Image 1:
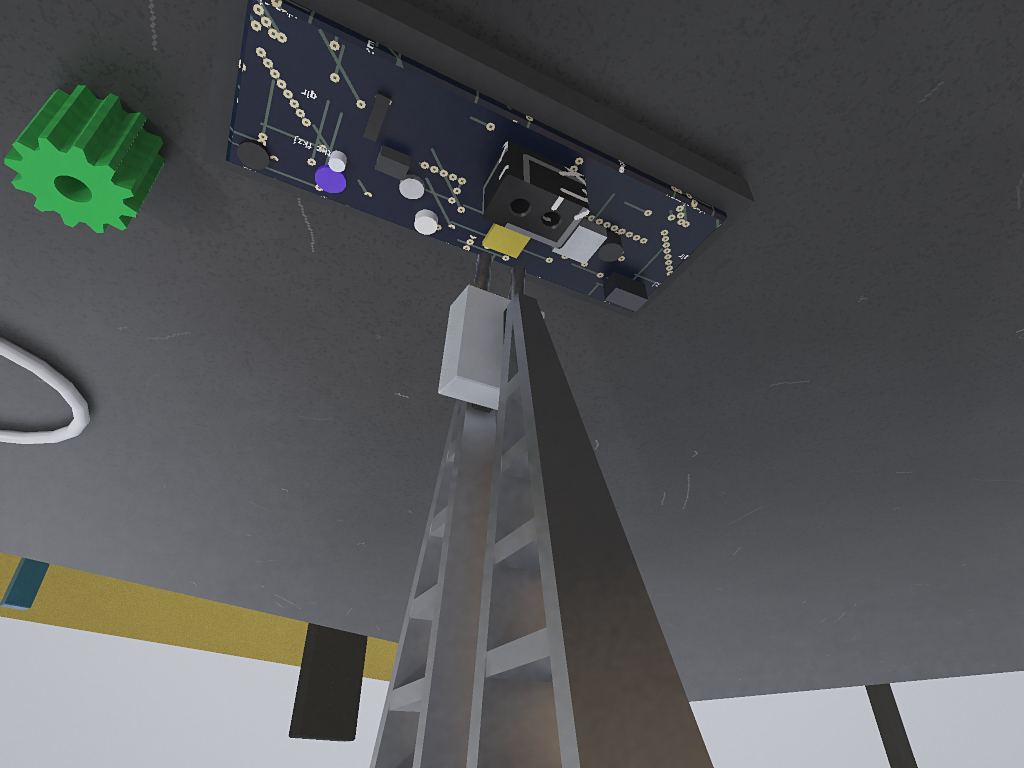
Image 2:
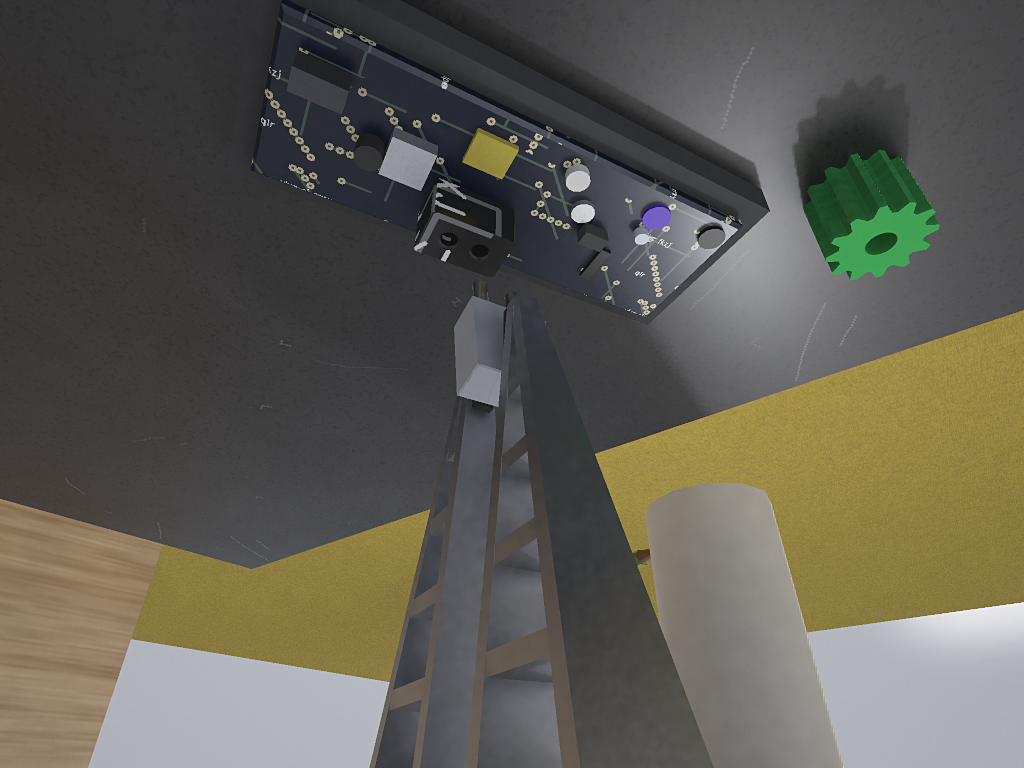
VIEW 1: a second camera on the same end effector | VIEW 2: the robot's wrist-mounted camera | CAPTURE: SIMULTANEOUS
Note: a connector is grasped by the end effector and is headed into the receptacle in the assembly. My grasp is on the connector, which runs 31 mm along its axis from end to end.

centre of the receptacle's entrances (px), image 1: (535, 214)
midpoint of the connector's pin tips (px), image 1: (502, 263)
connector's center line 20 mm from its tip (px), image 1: (493, 346)
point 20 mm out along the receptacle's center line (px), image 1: (538, 277)
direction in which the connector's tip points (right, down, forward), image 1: [0.08, -0.90, 0.43]
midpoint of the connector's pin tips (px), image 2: (495, 291)
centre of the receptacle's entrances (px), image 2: (464, 246)
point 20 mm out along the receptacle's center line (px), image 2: (461, 309)
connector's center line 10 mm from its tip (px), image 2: (499, 320)
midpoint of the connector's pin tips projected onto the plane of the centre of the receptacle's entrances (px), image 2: (496, 244)
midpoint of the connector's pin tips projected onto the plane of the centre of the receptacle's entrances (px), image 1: (502, 216)
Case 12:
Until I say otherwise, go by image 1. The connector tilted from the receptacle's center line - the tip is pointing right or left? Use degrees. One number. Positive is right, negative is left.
5.2
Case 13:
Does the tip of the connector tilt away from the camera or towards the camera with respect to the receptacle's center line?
towards
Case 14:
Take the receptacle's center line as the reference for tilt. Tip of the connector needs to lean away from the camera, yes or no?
Yes
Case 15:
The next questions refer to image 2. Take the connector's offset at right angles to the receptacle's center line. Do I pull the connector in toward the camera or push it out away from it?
Push it out away from the camera, 1.1 mm.
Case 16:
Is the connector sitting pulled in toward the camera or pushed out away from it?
Pulled in toward the camera, 1.1 mm.
